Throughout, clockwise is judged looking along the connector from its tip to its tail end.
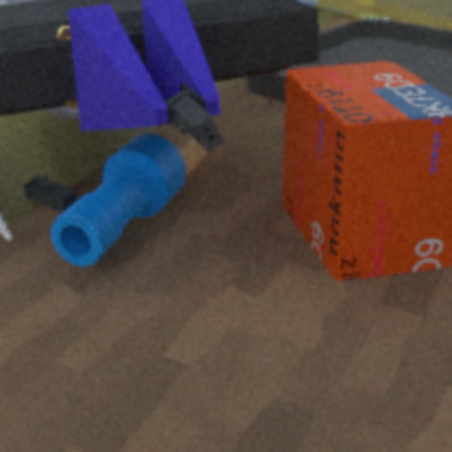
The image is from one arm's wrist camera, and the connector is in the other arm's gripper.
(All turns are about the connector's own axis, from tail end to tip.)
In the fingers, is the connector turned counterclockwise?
Yes
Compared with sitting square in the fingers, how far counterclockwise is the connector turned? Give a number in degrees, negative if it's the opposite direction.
25
